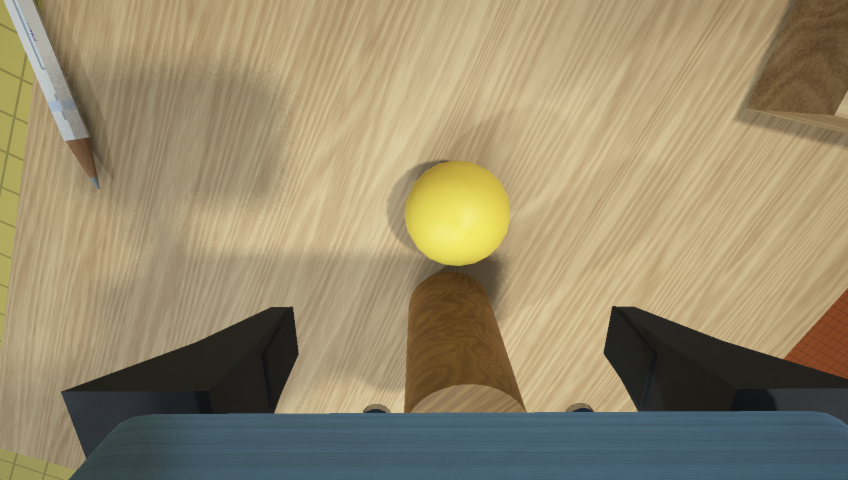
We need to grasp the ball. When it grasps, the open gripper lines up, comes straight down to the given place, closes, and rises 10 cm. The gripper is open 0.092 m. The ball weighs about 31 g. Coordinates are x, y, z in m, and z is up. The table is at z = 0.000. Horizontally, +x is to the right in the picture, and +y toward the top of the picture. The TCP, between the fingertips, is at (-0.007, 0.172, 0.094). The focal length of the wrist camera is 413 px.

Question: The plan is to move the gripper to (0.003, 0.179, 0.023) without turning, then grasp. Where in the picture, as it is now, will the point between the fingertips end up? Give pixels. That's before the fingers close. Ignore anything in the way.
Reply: (461, 229)

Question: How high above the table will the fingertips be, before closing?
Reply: 0.023 m

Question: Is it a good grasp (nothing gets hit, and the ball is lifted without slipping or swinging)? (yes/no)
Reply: yes
